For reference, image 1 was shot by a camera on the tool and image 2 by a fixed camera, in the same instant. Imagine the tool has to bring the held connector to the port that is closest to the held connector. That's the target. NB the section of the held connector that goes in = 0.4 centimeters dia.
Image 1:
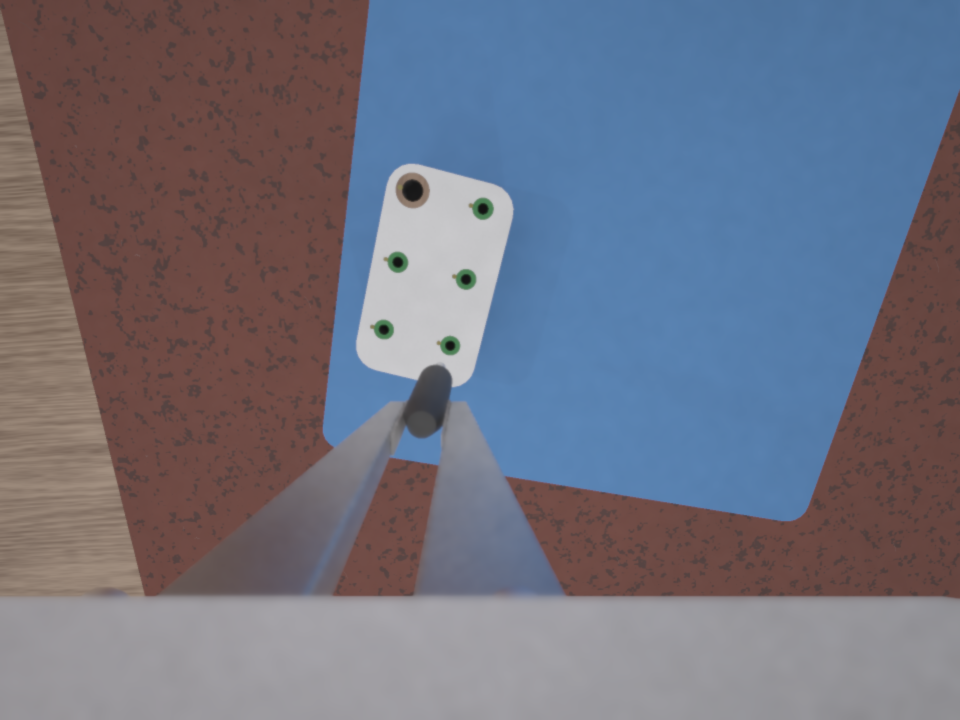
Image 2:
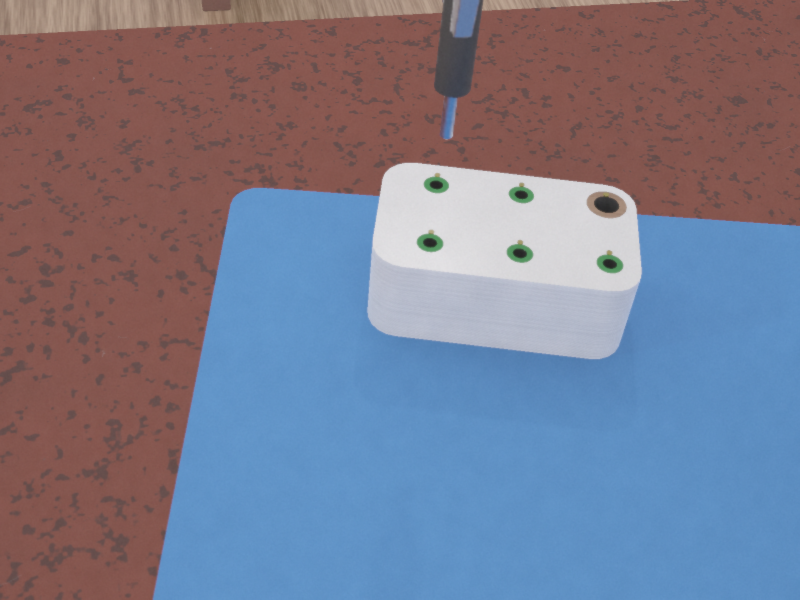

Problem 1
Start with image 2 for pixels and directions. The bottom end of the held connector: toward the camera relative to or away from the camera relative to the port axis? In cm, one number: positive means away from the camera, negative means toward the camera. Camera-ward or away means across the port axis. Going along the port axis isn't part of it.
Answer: 0.1
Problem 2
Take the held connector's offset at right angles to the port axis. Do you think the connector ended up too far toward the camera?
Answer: No
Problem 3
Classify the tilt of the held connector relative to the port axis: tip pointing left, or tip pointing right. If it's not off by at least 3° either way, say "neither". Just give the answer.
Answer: neither
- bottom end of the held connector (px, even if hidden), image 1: [440, 367]
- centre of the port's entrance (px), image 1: [450, 345]
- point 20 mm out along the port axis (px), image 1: [447, 355]
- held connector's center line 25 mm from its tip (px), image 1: [433, 387]
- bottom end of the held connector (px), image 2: [446, 136]
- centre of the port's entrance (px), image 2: [430, 242]
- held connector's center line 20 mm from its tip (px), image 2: [453, 81]
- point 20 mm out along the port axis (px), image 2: [435, 196]
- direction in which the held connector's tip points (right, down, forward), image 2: [-0.07, 0.69, 0.72]
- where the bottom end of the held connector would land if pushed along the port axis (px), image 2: [432, 240]
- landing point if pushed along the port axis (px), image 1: [447, 343]
